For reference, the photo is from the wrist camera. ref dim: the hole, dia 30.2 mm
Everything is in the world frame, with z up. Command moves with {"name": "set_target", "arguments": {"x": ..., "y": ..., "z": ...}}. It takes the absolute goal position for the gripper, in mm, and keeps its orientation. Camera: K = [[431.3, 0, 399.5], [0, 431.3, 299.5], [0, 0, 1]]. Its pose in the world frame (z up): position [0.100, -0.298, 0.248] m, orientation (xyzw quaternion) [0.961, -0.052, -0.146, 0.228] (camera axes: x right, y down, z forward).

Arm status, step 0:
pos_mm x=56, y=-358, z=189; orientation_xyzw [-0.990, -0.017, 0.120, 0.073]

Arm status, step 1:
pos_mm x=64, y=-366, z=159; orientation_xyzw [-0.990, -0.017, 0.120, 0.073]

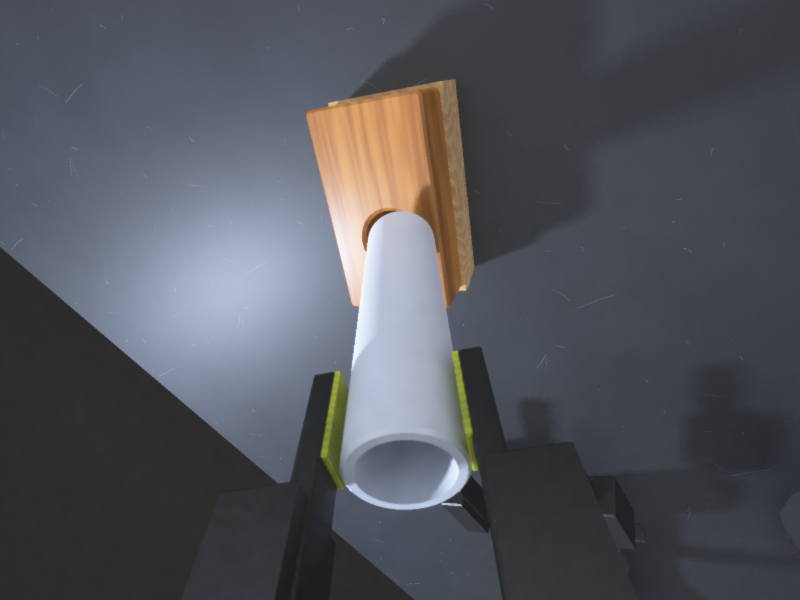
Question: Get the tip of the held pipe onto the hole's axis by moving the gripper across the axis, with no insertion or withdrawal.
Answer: {"name": "set_target", "arguments": {"x": 54, "y": -370, "z": 158}}
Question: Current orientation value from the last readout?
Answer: [-0.990, -0.017, 0.120, 0.073]
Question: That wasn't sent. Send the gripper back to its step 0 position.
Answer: {"name": "set_target", "arguments": {"x": 56, "y": -358, "z": 189}}
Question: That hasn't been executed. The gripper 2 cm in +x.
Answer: {"name": "set_target", "arguments": {"x": 84, "y": -366, "z": 159}}
